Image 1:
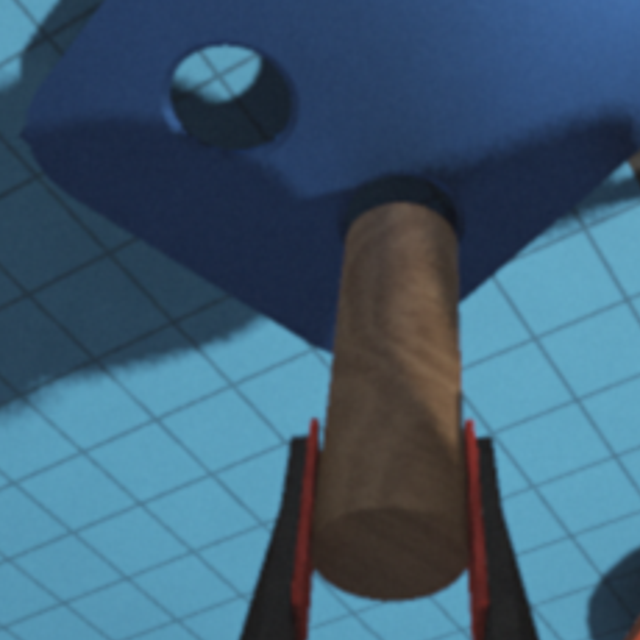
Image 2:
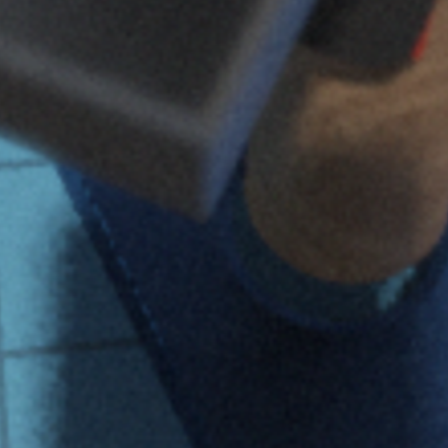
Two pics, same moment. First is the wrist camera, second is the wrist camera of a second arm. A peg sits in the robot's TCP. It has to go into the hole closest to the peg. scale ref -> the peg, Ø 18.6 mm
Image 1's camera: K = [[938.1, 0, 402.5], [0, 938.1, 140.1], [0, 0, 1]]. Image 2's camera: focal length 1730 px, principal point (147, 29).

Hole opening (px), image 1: (401, 224)
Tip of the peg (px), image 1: (401, 248)
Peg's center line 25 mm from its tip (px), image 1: (396, 360)
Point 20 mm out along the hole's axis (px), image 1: (401, 301)
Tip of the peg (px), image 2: (347, 189)
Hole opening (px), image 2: (335, 221)
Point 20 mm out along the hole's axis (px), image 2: (363, 119)
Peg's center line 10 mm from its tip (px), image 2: (358, 133)
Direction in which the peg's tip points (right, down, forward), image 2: [0.00, 0.56, 0.83]
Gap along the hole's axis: 7.0 mm
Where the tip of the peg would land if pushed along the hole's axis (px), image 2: (337, 222)
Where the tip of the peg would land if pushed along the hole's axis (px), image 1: (401, 223)
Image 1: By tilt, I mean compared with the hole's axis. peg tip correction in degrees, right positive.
-2
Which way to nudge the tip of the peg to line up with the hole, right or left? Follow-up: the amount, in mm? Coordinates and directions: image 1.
0.0 mm
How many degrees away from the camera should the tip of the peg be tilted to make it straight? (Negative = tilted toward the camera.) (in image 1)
2°
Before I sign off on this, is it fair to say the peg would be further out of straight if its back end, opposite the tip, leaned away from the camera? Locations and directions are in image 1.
Yes
